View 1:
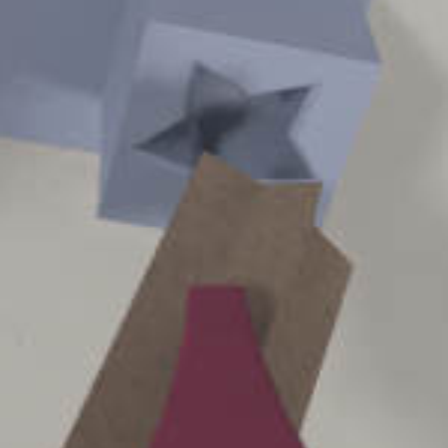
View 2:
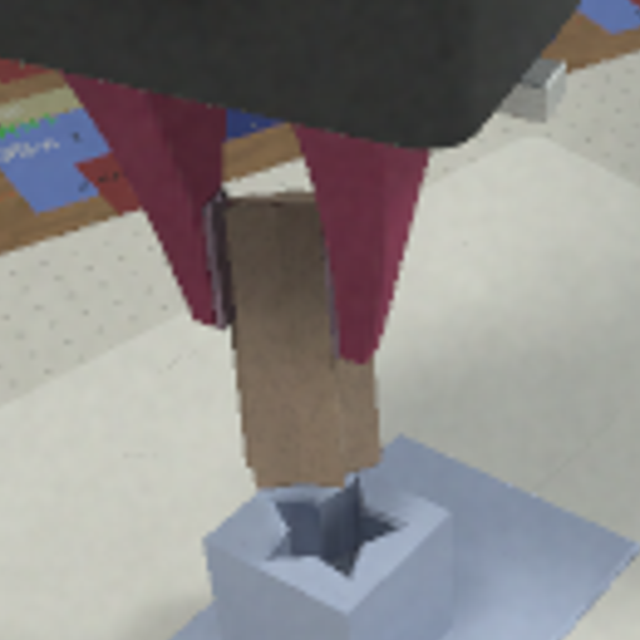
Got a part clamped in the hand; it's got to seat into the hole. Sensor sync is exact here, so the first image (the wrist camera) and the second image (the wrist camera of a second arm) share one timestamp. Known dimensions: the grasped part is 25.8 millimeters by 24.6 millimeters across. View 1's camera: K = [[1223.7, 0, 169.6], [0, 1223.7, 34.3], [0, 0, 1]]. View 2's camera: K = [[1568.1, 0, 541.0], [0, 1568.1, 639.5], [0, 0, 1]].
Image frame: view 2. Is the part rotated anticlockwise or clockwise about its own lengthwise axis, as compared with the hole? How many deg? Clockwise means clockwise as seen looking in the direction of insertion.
Anticlockwise, 13°
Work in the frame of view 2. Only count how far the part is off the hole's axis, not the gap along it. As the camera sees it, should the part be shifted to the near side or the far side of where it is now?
the far side
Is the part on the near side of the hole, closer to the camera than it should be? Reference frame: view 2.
Yes
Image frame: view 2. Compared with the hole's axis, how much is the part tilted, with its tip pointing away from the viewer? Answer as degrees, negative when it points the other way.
-25
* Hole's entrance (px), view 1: x=234, y=144
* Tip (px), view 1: x=262, y=218
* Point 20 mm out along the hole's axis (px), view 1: x=245, y=234
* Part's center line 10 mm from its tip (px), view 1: x=239, y=275
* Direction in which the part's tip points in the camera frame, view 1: [0.35, -0.64, 0.69]
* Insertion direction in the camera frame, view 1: [-0.02, -0.51, 0.86]
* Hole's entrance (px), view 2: x=328, y=525
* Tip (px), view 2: x=310, y=473
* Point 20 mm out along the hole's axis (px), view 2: x=320, y=446
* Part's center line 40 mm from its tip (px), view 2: x=289, y=254
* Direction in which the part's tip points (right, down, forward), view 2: [0.04, 0.92, 0.39]
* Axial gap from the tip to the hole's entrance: 15 mm
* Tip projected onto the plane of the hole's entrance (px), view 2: x=316, y=533
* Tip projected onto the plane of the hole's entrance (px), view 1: x=253, y=150
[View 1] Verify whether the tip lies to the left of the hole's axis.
No
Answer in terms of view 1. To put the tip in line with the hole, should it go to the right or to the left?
Left
